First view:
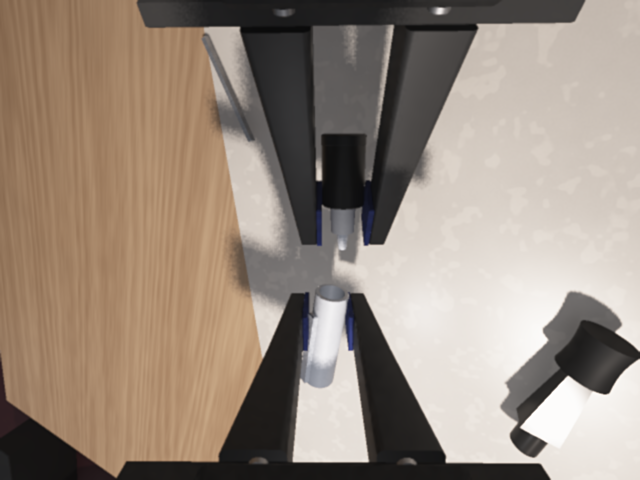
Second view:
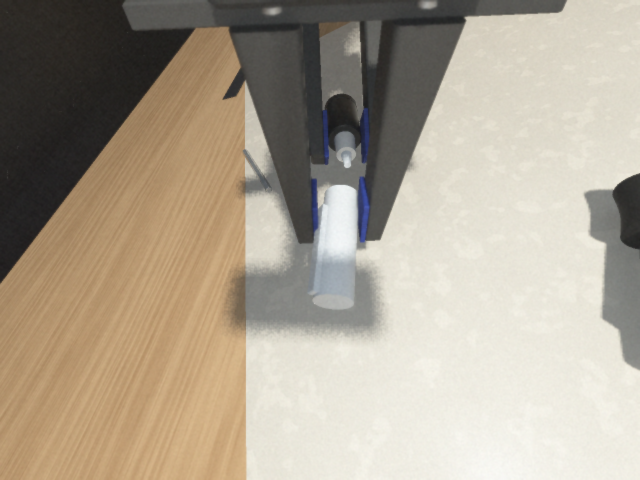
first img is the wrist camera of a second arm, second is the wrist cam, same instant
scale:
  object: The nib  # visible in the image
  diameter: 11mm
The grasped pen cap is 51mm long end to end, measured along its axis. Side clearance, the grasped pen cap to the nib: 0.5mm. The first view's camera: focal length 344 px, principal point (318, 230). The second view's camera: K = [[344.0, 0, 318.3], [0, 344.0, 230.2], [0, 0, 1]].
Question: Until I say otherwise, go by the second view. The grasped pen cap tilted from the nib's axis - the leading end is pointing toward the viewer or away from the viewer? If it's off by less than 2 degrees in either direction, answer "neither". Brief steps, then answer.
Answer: If it were straight, the grasped pen cap would be seen about 47° from end-on
It's seen about 52° from end-on
Its rear end leans 52 - 47 = 5° away from the viewer, so its leading end points toward the viewer
=> Toward
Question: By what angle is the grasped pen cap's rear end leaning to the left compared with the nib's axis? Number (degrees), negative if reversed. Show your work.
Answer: Leading end at (341, 195)
50 mm back along its center line: (333, 299)
If it were straight, that would be at (351, 294)
The difference has a component of 18.8 px to the left
At about 2.69 px/mm, that's 18.8 / 2.69 = 7.0 mm
Its rear end leans asin(7.0 / 50) = 8° that way, so its leading end points to the right
=> 8
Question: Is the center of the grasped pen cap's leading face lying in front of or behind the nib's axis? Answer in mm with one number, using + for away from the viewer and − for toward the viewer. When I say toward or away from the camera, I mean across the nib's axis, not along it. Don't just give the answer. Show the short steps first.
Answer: The second view: leading end at (341, 195), nib at (347, 165)
The first view: leading end at (332, 292), nib at (342, 248)
Let g be the gap along the axis, d the offset away from the second view's camera, and s the offset to the right in the second view
s ≈ -4.3 mm
In the second view it looks 13.0 mm out along the axis: 0.67 g + 0.74 d + 0.01 s = 13.0
In the first view it looks 20.3 mm out along the axis: 0.94 g - 0.33 d + 0.02 s = 20.3
Solving: g = 21.2 mm, d = -1.5 mm
=> -1.5
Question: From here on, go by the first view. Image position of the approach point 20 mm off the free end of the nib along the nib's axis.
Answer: (341, 289)
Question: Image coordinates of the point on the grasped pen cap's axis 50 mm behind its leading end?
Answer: (319, 374)
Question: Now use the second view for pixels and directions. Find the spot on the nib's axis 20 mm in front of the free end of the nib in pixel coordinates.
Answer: (351, 194)
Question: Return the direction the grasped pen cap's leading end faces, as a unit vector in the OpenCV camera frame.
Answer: [0.10, -0.84, 0.53]
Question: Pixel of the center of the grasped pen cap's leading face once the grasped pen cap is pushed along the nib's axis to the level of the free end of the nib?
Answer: (338, 164)
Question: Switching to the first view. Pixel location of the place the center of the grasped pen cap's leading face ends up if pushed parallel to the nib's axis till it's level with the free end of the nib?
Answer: (332, 249)
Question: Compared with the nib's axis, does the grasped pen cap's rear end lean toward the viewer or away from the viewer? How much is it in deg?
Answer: Away, 5 degrees
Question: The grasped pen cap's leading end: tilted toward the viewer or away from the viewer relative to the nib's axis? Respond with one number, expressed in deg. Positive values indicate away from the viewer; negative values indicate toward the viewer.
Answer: -5
